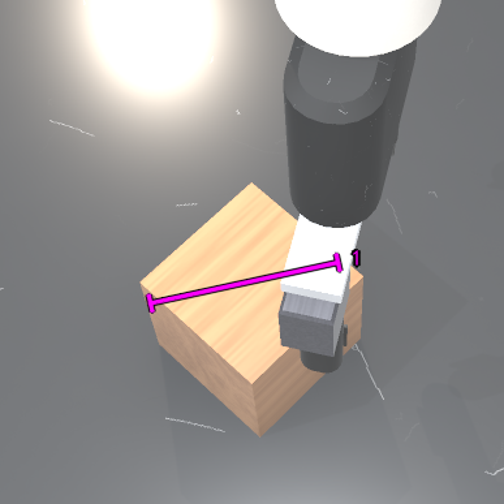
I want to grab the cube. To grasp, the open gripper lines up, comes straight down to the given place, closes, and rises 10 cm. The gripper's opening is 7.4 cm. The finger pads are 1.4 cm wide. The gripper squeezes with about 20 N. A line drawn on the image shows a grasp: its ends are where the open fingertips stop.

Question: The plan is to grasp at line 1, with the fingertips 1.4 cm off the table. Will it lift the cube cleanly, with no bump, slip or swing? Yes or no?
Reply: No
